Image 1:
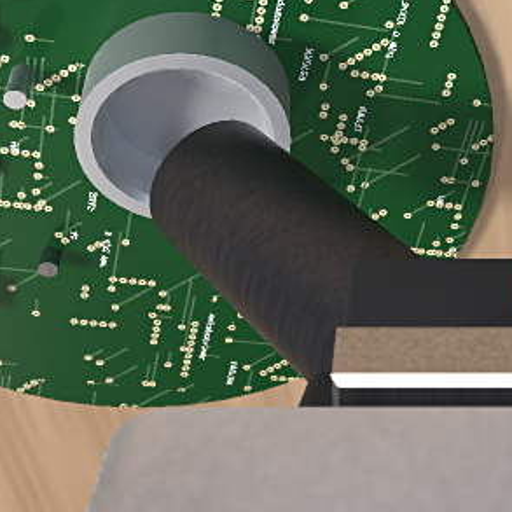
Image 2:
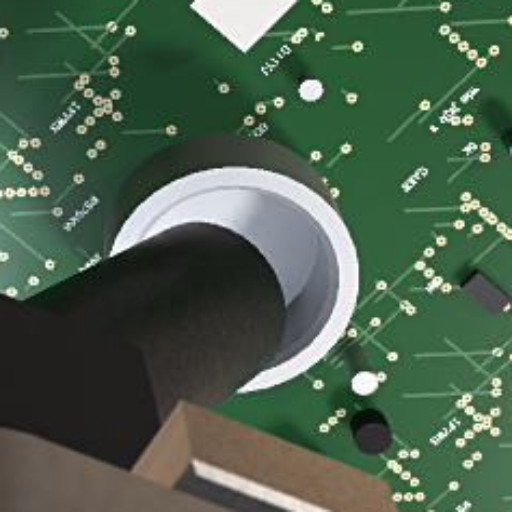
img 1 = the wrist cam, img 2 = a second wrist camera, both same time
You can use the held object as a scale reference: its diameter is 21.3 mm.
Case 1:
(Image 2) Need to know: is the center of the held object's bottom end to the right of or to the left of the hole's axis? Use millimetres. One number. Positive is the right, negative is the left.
-3.7
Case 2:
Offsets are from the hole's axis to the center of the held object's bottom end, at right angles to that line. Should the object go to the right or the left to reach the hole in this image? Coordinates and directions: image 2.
The right
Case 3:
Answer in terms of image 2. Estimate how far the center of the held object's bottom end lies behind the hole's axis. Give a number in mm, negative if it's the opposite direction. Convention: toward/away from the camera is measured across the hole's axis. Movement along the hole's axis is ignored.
-3.5
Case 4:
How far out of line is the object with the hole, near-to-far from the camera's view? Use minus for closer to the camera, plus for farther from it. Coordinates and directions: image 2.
-3.5 mm
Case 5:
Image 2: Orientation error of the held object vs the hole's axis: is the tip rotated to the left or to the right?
Right
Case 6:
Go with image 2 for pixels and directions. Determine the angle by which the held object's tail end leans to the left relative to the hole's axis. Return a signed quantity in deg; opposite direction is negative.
27.4
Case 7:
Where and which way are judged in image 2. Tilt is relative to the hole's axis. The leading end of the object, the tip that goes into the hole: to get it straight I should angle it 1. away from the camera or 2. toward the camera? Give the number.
2
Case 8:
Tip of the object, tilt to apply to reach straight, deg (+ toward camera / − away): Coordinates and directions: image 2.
17.7°
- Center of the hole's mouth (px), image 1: [183, 141]
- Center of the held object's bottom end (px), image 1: [214, 184]
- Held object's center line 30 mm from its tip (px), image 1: [323, 281]
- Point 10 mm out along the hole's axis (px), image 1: [179, 182]
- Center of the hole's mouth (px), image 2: [231, 282]
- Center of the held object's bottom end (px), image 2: [206, 304]
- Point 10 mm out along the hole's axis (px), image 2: [240, 319]
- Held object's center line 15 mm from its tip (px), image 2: [153, 337]
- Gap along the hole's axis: 10.7 mm
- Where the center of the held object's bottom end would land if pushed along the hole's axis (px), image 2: [199, 265]
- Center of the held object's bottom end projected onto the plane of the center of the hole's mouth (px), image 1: [216, 141]
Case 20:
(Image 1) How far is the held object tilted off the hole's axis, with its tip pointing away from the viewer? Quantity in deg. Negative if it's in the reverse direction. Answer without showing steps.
11.6
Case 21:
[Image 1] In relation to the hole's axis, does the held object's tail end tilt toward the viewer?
Yes
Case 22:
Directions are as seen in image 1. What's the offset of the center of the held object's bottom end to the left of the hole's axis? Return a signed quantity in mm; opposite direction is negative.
-5.1
